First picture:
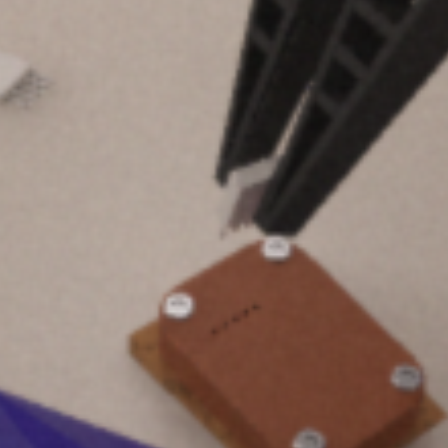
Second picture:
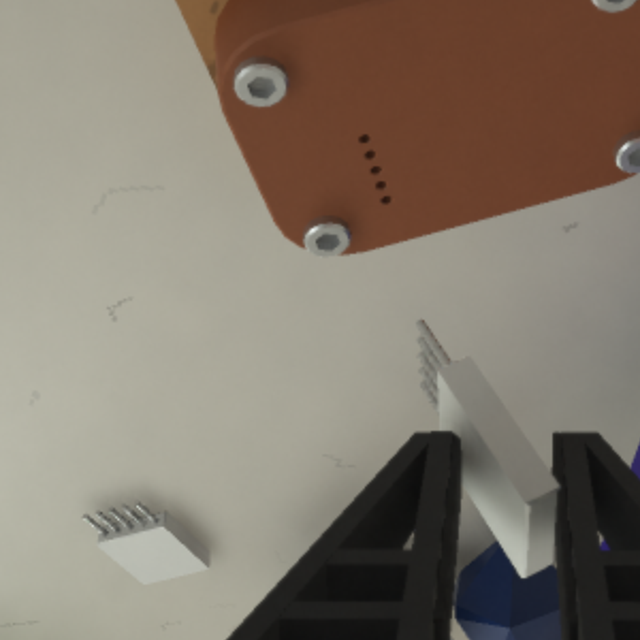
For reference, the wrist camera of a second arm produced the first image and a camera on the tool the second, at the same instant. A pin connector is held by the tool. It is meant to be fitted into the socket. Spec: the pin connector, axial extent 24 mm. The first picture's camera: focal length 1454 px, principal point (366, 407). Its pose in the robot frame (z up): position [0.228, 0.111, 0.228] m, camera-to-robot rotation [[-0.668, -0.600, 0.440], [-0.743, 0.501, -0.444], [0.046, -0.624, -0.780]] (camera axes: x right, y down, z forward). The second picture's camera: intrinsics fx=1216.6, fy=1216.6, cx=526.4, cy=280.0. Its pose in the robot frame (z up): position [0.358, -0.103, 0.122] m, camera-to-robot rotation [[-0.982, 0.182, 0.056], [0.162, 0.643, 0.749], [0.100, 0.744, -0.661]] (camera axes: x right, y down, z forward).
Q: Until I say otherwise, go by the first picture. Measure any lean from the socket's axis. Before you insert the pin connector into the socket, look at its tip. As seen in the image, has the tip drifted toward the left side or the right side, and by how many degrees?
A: The left side, 8 degrees
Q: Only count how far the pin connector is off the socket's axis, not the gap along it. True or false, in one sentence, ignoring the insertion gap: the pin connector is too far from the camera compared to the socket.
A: False, it is not too far from the camera.
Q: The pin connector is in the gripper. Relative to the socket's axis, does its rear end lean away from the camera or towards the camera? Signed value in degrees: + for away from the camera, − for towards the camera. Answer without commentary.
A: -17
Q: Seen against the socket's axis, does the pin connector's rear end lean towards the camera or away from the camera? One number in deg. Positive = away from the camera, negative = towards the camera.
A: -17
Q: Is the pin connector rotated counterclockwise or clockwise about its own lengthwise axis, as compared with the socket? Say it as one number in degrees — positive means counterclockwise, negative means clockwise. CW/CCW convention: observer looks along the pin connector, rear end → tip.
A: -11
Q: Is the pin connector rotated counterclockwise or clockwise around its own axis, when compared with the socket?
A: Clockwise
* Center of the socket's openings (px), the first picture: (236, 319)
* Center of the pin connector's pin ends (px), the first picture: (247, 225)
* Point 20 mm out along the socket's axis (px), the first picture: (241, 254)
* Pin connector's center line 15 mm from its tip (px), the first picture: (262, 191)
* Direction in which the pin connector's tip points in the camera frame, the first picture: [-0.25, 0.28, 0.93]
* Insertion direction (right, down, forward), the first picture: [-0.12, 0.55, 0.82]
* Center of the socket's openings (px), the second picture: (376, 170)
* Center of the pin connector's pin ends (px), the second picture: (421, 354)
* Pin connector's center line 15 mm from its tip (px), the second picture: (492, 462)
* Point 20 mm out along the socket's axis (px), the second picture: (399, 293)
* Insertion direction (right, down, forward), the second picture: [-0.21, -0.72, 0.66]
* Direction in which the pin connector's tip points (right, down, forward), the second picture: [-0.50, -0.66, 0.56]
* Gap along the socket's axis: 29.1 mm
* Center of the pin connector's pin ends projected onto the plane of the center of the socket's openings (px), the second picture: (384, 168)
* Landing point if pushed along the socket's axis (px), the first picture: (239, 322)
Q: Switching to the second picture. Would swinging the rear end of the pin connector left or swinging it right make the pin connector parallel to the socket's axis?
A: Left
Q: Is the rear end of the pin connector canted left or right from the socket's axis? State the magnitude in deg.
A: 18° right
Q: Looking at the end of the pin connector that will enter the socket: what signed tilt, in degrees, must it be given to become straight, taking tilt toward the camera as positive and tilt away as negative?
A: -3°
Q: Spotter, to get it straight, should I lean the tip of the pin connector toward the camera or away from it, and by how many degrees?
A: Away from the camera, 3°
